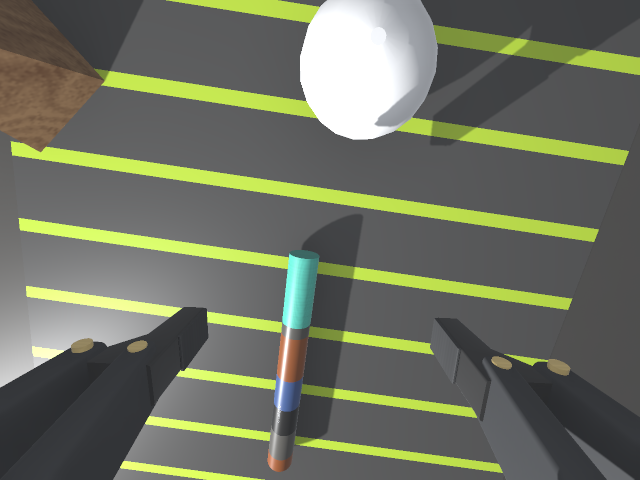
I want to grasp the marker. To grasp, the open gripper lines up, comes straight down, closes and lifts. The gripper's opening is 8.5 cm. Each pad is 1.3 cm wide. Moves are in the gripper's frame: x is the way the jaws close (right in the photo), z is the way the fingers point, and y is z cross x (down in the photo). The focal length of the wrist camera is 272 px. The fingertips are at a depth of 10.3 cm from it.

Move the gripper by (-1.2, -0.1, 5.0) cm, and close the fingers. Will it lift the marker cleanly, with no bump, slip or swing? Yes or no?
Yes

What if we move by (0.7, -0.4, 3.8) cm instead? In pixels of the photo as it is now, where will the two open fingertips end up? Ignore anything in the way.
(251, 277) and (418, 284)

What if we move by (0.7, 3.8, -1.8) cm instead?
(212, 451) and (459, 463)
